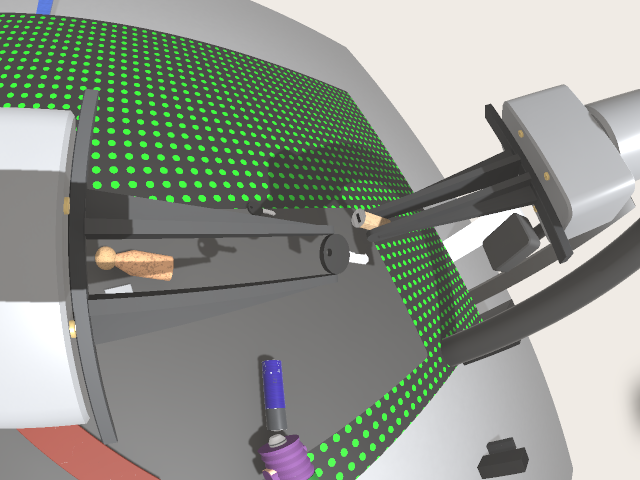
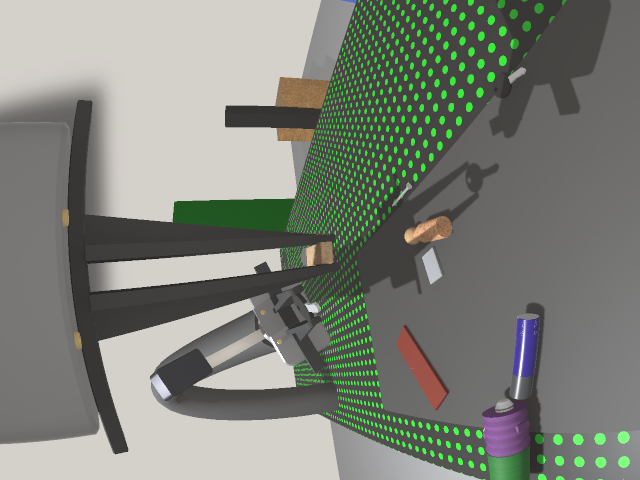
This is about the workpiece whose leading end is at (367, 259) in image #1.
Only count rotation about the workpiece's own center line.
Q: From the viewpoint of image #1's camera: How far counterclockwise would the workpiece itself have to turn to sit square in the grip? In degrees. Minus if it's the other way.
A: 2
